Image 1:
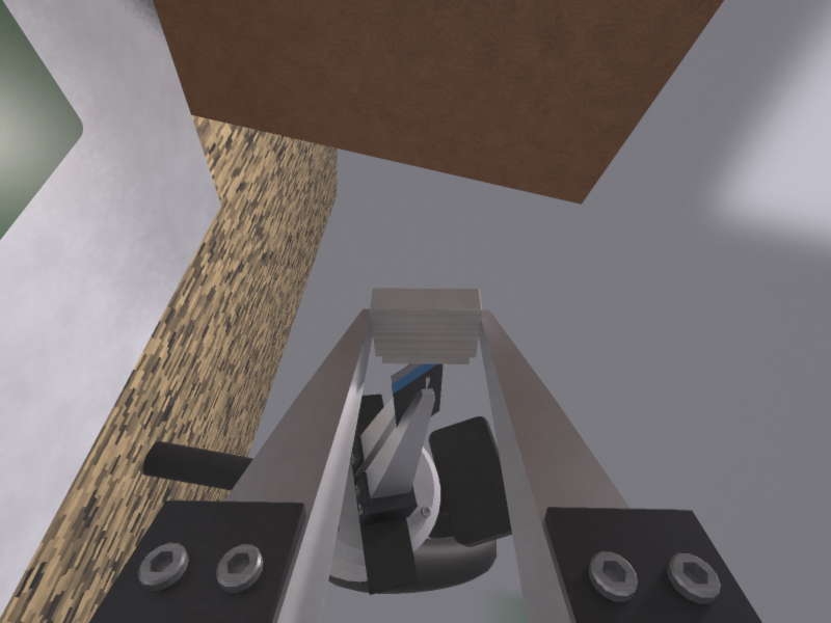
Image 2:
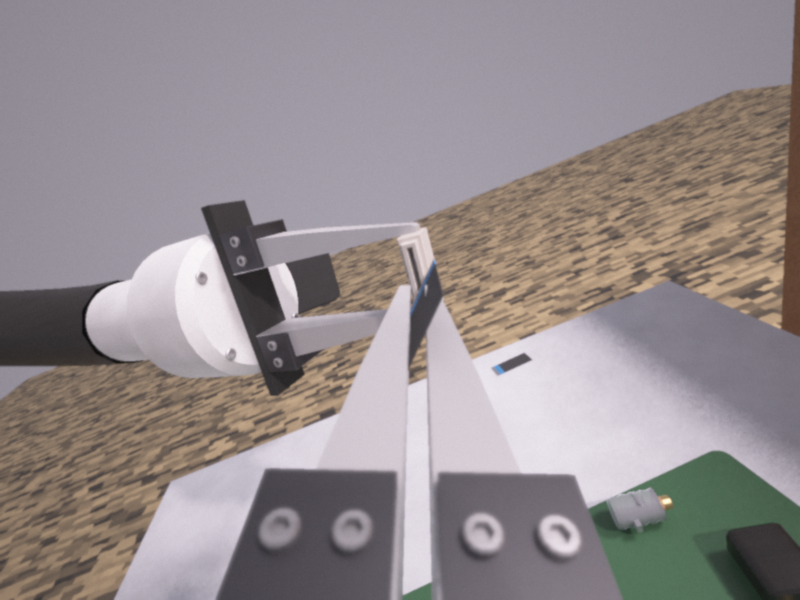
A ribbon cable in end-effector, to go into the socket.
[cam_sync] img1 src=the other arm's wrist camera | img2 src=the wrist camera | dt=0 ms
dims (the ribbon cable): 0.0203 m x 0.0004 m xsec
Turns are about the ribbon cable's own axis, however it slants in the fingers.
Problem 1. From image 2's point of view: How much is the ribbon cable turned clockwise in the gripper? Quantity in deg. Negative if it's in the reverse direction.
+24
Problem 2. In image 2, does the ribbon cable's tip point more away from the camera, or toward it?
away
